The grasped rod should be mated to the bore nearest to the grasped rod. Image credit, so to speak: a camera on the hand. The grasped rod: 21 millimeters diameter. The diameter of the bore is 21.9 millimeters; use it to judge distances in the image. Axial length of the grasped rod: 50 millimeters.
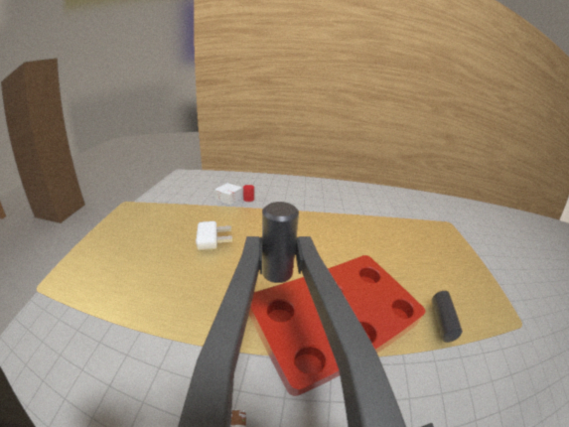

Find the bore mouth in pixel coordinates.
(280, 310)
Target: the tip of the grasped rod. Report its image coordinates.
(277, 273)
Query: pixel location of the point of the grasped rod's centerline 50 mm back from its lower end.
(280, 209)
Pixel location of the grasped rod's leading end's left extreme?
(264, 272)
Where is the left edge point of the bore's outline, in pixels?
(267, 308)
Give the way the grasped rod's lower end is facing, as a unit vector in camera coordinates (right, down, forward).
[0.02, 0.85, 0.52]
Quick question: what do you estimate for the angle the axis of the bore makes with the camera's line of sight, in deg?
37°
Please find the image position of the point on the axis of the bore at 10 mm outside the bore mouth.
(281, 302)
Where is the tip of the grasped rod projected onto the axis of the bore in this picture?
(284, 274)
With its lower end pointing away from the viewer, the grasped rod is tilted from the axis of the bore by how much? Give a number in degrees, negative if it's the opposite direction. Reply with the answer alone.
0
